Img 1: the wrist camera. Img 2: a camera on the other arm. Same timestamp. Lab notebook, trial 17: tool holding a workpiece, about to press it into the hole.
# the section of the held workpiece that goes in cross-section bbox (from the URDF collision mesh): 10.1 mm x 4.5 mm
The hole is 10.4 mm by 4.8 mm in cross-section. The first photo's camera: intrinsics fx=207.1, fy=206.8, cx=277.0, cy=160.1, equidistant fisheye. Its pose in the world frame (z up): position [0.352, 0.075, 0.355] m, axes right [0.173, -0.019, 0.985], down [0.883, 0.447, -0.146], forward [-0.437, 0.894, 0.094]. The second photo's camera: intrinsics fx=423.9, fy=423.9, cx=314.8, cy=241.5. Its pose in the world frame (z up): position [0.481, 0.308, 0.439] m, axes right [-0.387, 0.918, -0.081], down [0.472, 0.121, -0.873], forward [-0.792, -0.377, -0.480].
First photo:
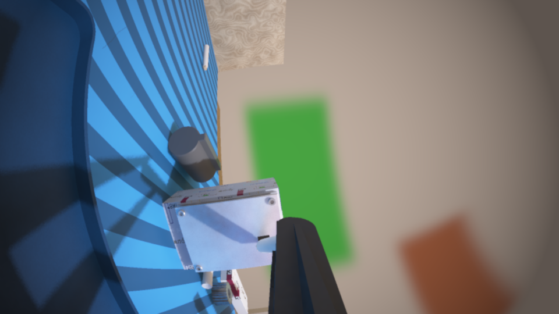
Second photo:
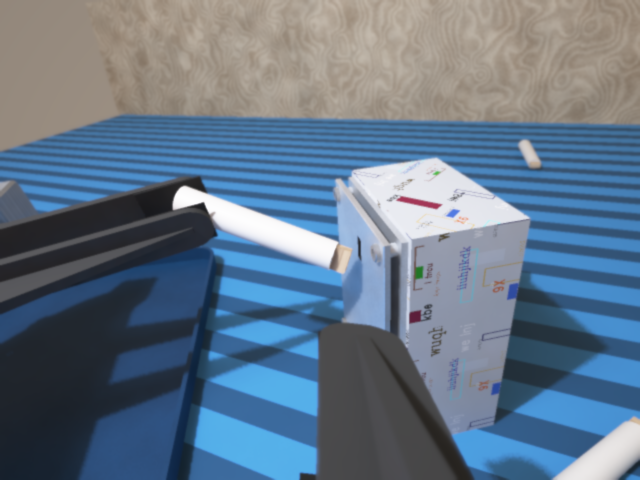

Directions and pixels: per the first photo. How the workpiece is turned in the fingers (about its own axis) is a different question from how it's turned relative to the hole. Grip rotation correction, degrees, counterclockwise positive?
-18°
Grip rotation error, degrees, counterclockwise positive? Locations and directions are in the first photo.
+18°
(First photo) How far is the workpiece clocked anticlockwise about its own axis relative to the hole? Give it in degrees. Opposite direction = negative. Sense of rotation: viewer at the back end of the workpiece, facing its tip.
+8
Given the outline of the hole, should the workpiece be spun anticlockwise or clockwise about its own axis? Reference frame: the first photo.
Clockwise
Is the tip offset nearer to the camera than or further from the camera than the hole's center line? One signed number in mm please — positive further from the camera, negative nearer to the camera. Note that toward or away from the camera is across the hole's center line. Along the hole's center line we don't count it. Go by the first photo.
+4.5
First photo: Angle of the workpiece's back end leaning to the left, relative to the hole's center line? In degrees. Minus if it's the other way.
-14
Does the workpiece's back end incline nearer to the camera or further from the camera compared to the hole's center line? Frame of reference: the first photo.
Nearer
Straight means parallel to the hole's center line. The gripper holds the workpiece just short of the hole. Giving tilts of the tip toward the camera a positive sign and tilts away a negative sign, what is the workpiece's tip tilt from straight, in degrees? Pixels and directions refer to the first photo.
-31°
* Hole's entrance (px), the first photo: [263, 238]
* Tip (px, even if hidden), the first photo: [261, 246]
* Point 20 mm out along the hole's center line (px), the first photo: [265, 250]
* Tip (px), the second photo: [348, 261]
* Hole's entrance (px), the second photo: [359, 248]
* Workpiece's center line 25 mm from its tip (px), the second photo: [292, 241]
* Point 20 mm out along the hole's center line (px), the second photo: [312, 256]
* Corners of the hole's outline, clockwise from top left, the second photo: [357, 235], [360, 240], [361, 261], [358, 256]
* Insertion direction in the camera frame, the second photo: [0.98, -0.17, 0.13]
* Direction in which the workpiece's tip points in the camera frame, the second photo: [0.93, 0.34, -0.17]
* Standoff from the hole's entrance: 6.1 mm
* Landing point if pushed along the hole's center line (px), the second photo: [362, 259]
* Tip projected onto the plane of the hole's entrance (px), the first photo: [261, 242]
